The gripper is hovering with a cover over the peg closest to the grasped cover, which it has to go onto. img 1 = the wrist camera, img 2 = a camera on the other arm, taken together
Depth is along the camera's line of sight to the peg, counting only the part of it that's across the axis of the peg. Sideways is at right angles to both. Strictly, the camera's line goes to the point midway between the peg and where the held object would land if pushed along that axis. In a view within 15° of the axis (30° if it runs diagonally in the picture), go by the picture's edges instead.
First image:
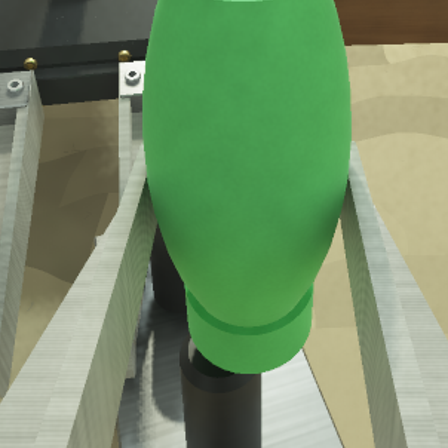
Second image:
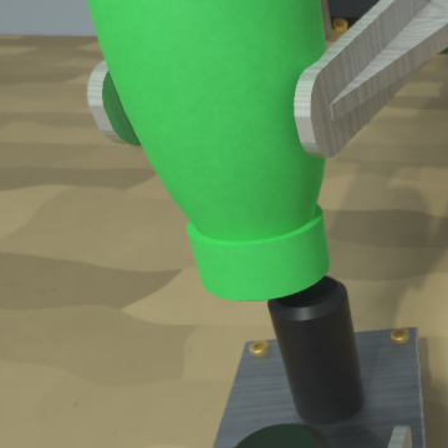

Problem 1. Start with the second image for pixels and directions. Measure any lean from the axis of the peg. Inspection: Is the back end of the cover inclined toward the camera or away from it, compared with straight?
The back end is inclined 3° away from the camera.
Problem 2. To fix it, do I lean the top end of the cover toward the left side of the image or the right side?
Left side
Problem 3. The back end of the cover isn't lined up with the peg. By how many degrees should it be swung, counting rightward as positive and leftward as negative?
-2°
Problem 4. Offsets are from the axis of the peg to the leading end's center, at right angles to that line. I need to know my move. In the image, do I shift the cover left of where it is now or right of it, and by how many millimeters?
Right of it, 7.2 mm
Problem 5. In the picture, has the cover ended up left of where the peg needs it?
Yes
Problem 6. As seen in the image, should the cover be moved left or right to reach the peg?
Right
